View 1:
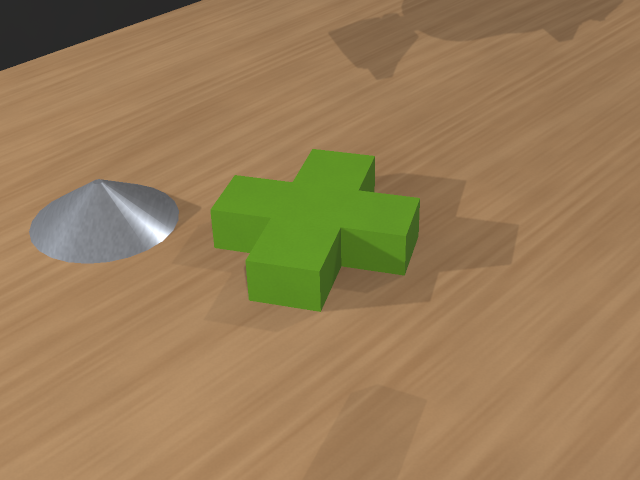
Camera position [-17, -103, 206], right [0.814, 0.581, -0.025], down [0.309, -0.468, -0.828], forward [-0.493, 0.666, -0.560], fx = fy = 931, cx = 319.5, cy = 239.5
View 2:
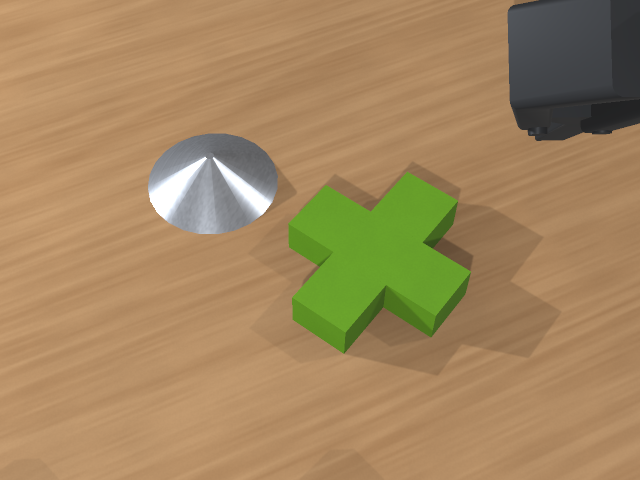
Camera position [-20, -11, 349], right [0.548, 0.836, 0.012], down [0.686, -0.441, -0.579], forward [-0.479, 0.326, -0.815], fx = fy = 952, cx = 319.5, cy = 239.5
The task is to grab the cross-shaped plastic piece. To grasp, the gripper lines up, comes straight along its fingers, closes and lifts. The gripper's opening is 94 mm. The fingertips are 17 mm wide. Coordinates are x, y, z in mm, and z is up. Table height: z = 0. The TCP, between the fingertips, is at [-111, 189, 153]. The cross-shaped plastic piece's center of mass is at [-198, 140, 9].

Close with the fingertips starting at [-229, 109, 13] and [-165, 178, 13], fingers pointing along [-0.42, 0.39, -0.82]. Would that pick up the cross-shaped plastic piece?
Yes.
